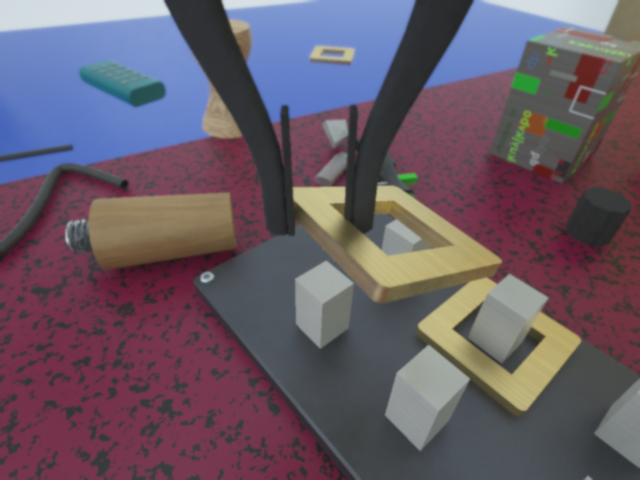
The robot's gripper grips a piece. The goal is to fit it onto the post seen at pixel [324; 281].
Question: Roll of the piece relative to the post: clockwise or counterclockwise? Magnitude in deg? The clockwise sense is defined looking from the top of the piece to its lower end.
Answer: 9° clockwise
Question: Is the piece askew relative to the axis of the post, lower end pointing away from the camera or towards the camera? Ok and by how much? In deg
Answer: 13° towards
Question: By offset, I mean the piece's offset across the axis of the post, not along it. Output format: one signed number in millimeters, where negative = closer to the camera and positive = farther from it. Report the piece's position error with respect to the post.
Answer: -13
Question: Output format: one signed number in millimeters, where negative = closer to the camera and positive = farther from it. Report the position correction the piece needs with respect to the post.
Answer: 13
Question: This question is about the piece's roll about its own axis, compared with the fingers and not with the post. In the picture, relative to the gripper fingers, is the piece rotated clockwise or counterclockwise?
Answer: It's rotated counterclockwise.
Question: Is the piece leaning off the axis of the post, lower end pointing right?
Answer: No
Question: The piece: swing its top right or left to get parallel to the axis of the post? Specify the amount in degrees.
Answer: 12° left
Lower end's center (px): (385, 238)
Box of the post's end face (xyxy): [295, 260, 353, 304]
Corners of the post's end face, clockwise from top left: (295, 278), (326, 260), (353, 283), (322, 304)
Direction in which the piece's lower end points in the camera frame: [-0.25, 0.84, 0.48]
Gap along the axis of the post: 34 mm
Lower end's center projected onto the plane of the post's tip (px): (372, 314)
